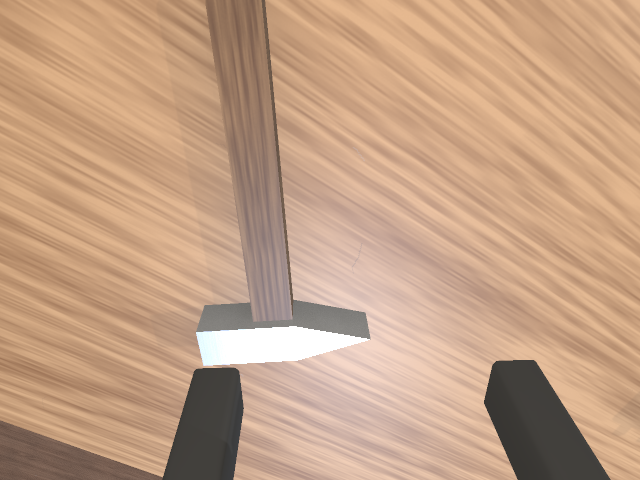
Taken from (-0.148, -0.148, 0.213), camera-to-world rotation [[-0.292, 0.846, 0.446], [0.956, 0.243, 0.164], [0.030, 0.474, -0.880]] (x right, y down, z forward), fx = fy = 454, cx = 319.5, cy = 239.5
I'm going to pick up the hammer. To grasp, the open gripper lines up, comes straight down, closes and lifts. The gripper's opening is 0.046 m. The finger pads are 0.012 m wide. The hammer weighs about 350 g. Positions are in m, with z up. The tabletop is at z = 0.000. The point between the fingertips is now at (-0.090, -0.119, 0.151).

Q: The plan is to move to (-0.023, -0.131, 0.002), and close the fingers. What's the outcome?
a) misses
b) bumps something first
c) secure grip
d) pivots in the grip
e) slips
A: c

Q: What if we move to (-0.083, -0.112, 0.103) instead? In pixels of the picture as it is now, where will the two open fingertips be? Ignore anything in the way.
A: (282, 283) and (440, 280)

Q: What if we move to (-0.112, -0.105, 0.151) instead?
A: (351, 308) and (616, 302)

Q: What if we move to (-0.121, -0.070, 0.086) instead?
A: (451, 181) and (601, 178)

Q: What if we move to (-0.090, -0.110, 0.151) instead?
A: (288, 394) and (526, 387)

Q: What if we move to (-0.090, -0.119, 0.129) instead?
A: (254, 312) and (452, 308)

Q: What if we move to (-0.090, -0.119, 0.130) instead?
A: (253, 317) and (454, 312)
